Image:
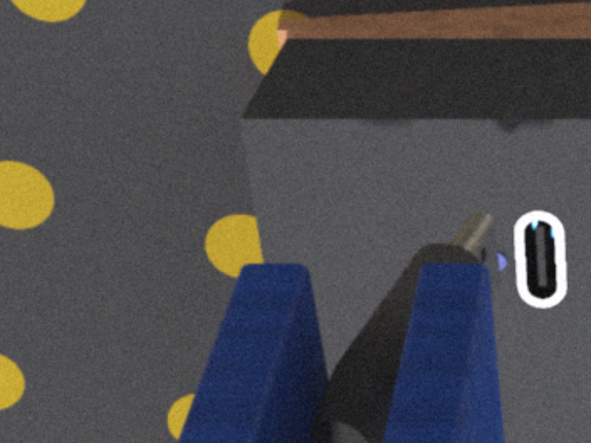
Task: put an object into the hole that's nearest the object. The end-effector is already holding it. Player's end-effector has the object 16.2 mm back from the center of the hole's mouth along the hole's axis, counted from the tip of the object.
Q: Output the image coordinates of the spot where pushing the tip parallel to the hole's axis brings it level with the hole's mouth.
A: [502, 172]
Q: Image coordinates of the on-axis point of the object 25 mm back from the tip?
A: [367, 428]
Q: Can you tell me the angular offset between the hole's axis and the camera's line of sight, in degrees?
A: 28°
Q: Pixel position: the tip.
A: [485, 249]
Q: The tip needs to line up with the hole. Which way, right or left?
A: Right
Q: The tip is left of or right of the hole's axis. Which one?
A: Left
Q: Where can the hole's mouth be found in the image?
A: [540, 260]
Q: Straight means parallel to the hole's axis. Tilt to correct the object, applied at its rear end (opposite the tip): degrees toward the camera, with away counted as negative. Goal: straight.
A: 10°
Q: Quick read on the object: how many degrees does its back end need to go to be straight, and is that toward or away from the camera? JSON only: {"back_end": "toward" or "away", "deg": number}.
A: {"back_end": "toward", "deg": 10}
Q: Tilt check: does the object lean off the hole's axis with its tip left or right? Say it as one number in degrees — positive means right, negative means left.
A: 14
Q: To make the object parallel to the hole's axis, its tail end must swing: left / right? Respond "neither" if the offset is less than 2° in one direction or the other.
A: Right
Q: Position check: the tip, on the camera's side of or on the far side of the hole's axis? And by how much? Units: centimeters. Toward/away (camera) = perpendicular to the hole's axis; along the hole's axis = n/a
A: Camera's side, 0.86 cm
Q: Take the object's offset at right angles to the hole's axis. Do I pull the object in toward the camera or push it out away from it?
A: Push it out away from the camera, 8.6 mm.
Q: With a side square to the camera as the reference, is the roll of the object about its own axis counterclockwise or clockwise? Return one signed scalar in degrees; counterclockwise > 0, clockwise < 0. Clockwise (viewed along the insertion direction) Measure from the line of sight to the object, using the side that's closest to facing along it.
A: 32
